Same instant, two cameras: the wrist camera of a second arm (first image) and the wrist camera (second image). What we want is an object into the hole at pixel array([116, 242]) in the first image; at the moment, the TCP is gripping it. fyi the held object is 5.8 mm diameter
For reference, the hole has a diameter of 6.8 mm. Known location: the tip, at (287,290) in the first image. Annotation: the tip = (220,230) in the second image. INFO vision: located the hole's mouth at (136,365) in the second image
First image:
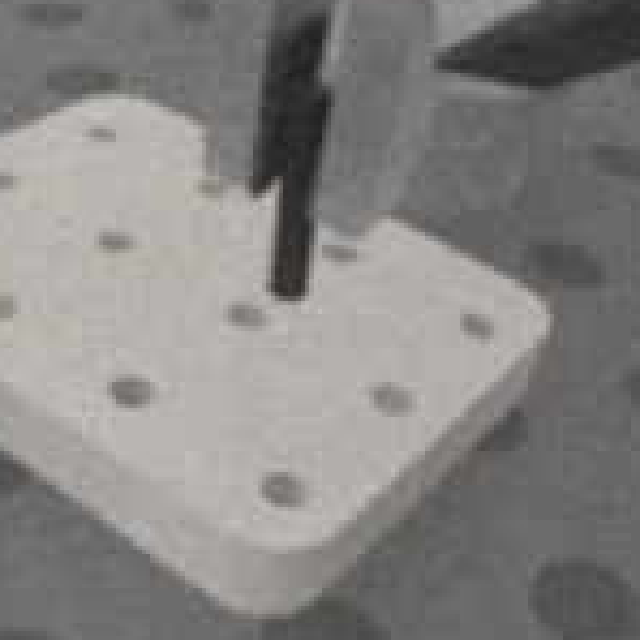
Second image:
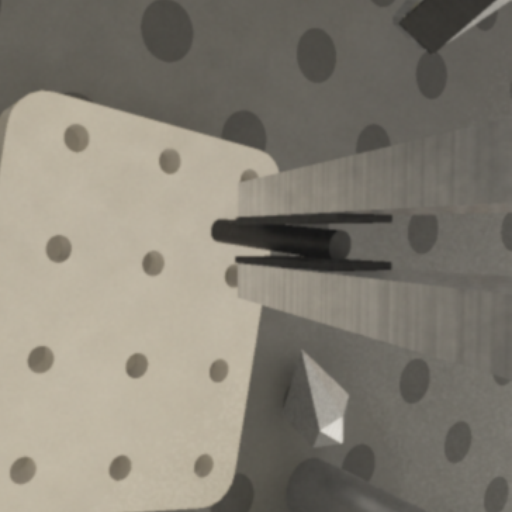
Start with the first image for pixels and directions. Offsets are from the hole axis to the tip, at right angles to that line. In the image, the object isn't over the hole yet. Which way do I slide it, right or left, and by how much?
Left, 27 mm

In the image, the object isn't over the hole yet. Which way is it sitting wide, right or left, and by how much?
Right, 27 mm

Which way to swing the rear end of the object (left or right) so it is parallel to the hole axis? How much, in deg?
3° right

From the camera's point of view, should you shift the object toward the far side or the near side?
The far side

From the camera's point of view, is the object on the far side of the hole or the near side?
The near side
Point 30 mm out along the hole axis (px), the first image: (130,79)
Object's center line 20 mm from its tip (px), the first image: (302,165)
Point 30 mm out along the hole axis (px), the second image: (213,409)
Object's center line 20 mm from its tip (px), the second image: (289,239)
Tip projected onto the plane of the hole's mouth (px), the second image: (184,228)
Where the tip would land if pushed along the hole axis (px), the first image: (271,368)

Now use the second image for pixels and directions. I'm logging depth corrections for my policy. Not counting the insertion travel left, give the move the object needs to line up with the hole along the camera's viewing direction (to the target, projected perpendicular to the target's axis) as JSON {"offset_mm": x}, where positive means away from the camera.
{"offset_mm": -3}

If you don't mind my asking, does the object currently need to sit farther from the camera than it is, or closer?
closer
